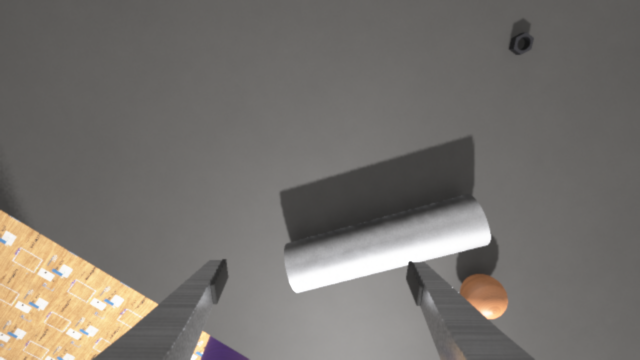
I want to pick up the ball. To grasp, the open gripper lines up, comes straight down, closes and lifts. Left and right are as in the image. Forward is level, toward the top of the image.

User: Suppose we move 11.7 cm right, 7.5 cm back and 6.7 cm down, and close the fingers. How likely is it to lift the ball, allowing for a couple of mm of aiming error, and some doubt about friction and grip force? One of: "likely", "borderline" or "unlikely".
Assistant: likely
